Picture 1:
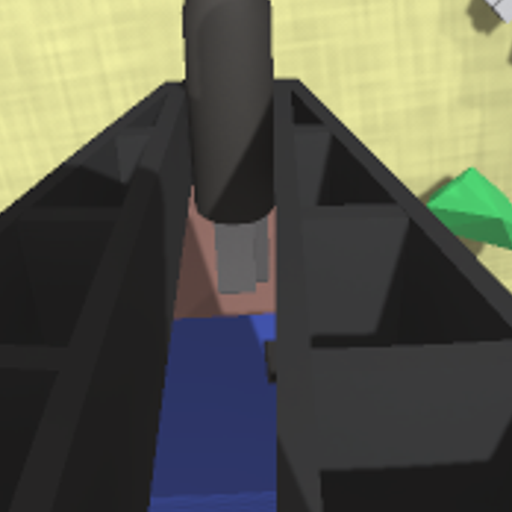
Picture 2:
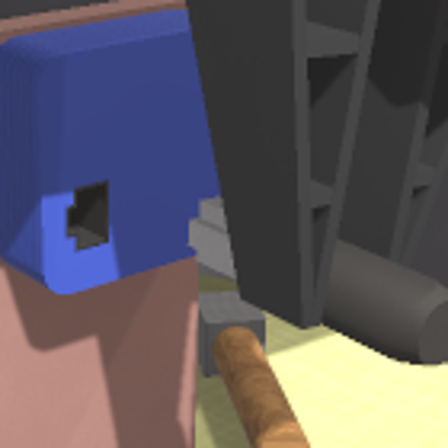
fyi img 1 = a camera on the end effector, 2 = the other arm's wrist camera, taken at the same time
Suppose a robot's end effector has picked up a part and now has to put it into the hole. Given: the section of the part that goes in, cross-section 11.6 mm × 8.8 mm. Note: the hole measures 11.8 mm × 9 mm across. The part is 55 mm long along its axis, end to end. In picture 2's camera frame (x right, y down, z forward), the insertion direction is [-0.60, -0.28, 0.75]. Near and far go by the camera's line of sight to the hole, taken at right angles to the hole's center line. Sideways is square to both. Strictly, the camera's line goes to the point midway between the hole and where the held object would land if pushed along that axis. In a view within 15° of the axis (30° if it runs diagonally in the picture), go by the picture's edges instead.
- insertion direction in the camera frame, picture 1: [0.02, 0.89, 0.46]

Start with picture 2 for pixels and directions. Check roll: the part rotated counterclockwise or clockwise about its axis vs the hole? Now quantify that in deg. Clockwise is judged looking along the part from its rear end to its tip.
4° clockwise

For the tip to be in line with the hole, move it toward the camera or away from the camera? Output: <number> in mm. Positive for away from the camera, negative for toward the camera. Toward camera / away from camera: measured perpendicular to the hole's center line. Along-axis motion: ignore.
-5.4

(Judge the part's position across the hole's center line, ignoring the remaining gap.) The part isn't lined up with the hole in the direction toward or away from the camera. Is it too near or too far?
Too far
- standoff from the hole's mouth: 25.5 mm
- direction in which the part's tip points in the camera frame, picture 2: [-0.60, -0.28, 0.75]
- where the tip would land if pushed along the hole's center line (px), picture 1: (243, 374)
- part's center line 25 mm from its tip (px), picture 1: (232, 151)
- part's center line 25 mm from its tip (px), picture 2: (306, 270)
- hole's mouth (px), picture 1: (285, 359)
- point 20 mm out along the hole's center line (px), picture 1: (285, 283)
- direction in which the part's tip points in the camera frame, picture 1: [0.02, 0.89, 0.46]
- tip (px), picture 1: (238, 274)
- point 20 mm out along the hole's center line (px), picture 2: (154, 247)
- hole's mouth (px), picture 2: (91, 215)
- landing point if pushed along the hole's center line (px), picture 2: (127, 189)
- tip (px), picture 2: (211, 227)

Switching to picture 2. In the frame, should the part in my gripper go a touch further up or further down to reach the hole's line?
down

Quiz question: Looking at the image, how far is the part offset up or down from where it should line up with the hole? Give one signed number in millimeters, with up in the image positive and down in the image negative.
+7.8 mm

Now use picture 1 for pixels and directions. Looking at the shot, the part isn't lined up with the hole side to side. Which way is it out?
Left
